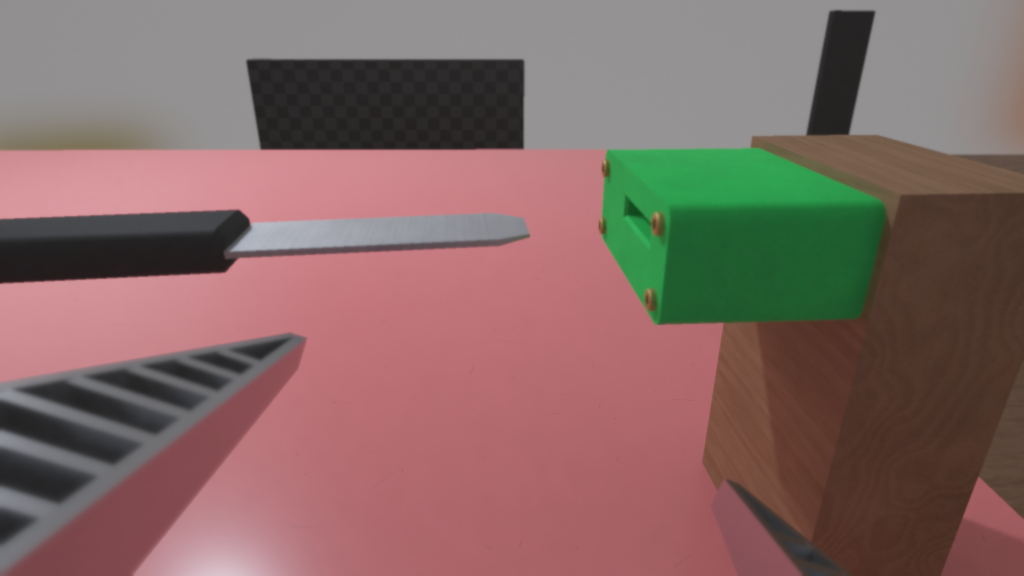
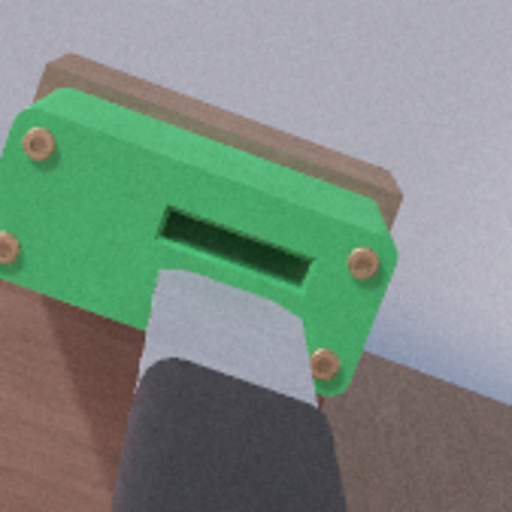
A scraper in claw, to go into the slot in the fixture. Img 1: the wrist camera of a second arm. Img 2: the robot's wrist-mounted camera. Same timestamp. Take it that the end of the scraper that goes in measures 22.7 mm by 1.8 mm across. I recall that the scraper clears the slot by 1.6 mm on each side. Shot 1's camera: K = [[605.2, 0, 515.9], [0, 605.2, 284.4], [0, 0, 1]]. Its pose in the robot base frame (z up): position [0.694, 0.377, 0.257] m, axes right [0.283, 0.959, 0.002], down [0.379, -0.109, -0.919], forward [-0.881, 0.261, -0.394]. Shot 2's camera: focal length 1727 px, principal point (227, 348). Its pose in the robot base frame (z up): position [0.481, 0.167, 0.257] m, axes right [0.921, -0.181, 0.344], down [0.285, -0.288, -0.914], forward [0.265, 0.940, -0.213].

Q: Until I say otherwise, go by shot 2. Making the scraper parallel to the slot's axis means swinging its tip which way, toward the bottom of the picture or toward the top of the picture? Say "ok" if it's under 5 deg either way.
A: ok
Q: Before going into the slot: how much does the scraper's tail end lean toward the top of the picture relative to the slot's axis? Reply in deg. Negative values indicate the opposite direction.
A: -1
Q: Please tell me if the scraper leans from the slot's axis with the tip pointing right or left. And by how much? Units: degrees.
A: left, 1 deg
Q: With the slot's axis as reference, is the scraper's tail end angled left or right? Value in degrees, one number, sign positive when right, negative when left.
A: 1
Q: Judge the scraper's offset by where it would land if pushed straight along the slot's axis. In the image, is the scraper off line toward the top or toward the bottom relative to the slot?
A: Toward the bottom
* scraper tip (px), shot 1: (526, 227)
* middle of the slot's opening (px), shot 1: (636, 220)
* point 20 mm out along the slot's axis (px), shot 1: (561, 221)
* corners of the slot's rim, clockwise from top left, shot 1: (625, 198), (650, 226), (648, 245), (624, 215)
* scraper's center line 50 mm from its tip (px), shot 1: (331, 235)
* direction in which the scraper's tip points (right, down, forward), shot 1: [1.00, -0.05, 0.08]
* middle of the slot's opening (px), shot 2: (236, 250)
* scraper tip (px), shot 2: (229, 288)
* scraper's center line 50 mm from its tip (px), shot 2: (229, 370)
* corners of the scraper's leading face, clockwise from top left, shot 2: (187, 270), (272, 300), (270, 306), (186, 275)
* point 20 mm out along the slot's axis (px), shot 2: (233, 270)
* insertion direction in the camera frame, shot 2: [0.02, -0.22, 0.98]
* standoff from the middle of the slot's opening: 29.1 mm
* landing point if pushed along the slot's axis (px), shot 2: (233, 257)
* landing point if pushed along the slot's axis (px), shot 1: (636, 225)
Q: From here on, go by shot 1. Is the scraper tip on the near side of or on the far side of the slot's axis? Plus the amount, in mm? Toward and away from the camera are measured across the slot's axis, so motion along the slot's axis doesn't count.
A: far side, 0.4 mm
